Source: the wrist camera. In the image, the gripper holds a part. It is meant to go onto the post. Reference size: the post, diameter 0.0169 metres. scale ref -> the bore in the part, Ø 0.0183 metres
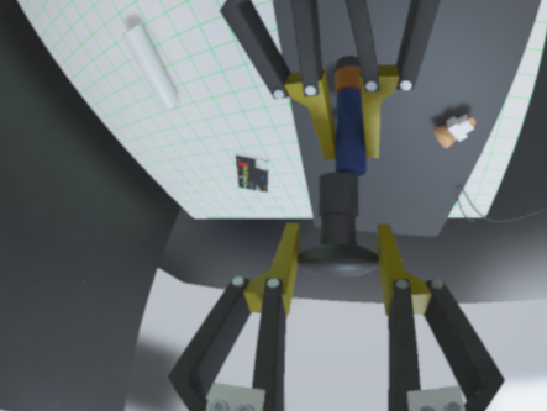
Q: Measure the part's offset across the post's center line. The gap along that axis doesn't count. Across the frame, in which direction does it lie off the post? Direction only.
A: left
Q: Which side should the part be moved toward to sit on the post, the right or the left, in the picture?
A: right
